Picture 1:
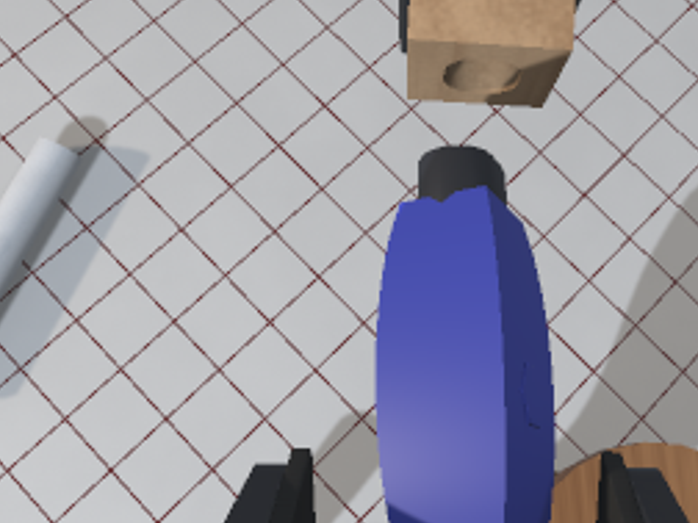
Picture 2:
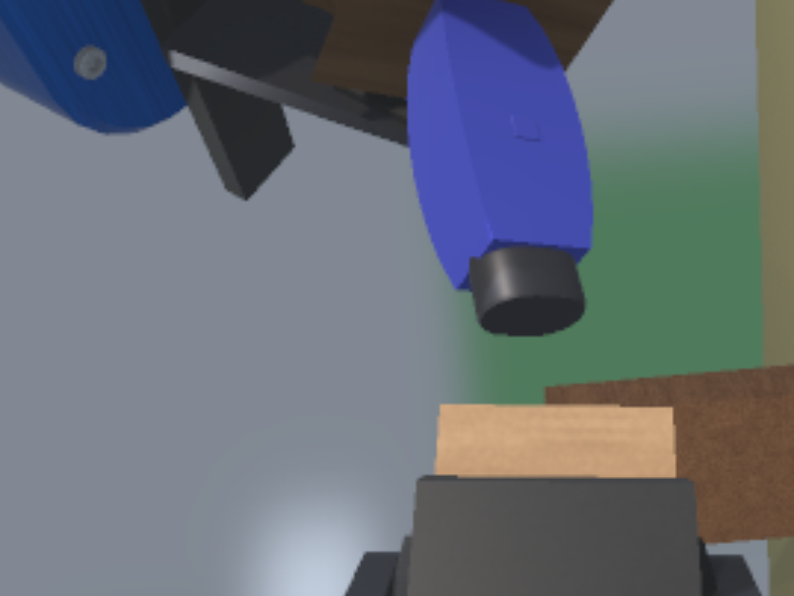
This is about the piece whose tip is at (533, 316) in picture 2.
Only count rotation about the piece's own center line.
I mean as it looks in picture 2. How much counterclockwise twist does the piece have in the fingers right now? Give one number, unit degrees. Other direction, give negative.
-24
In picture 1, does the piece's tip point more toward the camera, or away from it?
Away
